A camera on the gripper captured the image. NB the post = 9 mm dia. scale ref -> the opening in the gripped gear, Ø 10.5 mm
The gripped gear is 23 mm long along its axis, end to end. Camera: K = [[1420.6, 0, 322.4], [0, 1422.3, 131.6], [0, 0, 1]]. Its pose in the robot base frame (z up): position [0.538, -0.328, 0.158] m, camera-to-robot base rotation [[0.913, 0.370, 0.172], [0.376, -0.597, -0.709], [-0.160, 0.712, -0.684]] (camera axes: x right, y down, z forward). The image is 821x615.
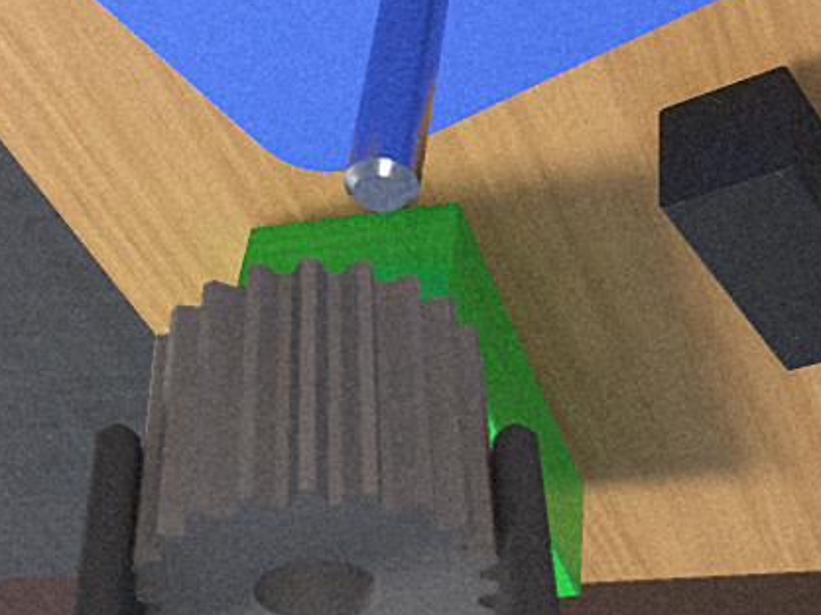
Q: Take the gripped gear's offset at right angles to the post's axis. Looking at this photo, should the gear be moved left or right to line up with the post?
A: It should be moved right.
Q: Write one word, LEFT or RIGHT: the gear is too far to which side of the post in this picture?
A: LEFT
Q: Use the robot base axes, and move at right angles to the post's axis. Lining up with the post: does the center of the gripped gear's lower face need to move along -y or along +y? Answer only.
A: -y
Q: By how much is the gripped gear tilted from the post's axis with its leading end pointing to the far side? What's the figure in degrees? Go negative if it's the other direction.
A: 3
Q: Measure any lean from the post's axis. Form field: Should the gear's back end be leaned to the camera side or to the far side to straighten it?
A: The back end should be leaned 3° to the far side.
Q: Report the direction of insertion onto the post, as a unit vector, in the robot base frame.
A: [0.00, 0.00, -1.00]
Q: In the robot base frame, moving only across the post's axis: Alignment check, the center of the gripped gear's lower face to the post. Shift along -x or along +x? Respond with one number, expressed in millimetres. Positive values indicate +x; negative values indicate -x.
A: 5.9
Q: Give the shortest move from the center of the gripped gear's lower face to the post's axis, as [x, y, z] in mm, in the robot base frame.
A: [5.9, -9.1, 0.0]
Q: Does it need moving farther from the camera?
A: Yes.
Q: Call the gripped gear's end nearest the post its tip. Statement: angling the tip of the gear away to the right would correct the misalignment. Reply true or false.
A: true
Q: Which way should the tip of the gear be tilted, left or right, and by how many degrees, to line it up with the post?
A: Right, 9 degrees
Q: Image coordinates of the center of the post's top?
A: (380, 193)
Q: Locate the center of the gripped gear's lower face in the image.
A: (318, 364)
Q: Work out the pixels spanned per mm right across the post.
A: 8.7
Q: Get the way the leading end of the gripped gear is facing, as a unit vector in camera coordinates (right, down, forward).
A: [0.00, -0.69, 0.72]
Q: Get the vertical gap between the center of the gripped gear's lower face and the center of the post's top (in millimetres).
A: 31.6 mm
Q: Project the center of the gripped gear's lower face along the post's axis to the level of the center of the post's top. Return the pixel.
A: (364, 126)
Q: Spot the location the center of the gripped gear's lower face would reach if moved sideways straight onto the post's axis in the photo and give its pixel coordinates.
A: (338, 429)
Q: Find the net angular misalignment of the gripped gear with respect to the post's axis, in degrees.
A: 9°
